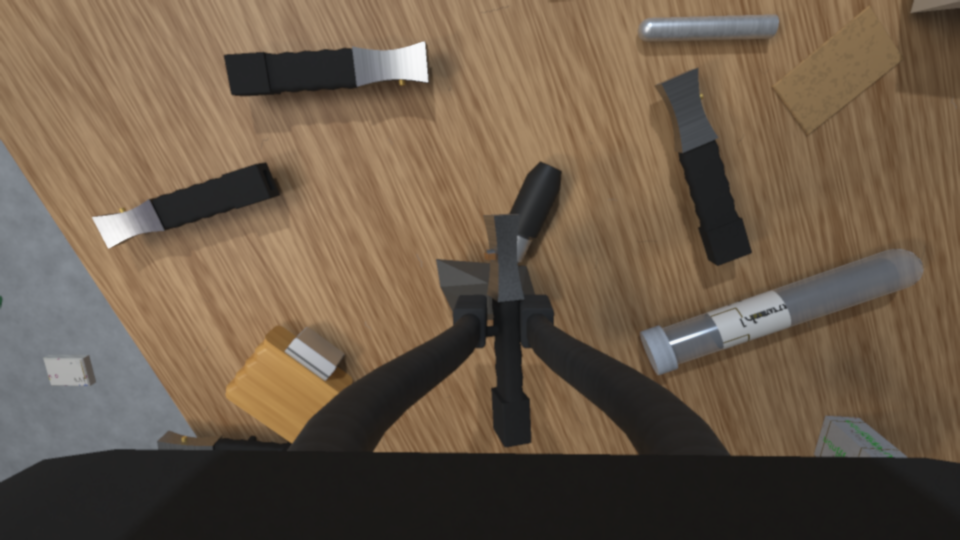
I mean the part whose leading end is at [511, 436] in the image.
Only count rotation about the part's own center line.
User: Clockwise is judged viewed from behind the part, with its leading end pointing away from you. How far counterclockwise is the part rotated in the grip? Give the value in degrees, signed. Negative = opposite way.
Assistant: 16.3

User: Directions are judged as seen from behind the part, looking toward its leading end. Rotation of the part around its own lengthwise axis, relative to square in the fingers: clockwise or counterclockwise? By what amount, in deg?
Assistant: counterclockwise, 16.3°

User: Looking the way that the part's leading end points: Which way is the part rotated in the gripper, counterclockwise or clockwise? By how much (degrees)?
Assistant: counterclockwise, 16.3°

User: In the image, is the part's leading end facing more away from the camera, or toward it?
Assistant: away
